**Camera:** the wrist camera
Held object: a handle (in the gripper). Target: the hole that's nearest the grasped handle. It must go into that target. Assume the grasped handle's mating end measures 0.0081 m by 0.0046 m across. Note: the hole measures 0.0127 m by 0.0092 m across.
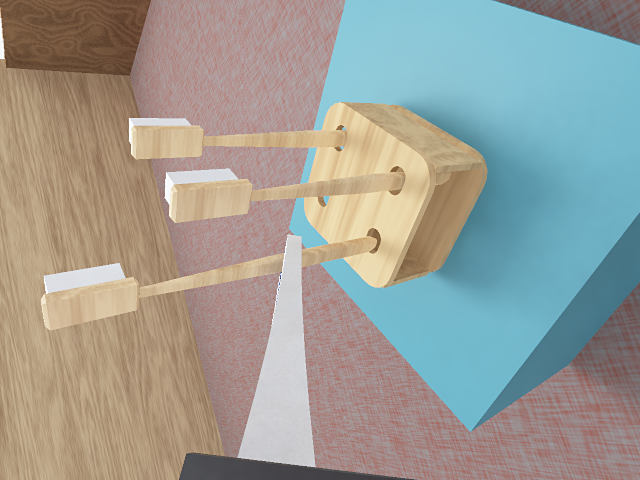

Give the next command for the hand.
It's lined up and straight, so push it straight in.
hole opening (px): (372, 241)
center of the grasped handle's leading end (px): (374, 243)
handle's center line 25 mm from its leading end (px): (331, 252)
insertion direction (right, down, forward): [0.80, -0.15, 0.58]
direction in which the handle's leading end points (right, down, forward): [0.80, -0.15, 0.58]
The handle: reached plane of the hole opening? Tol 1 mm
yes
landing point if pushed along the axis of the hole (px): (374, 242)
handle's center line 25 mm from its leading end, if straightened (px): (331, 252)
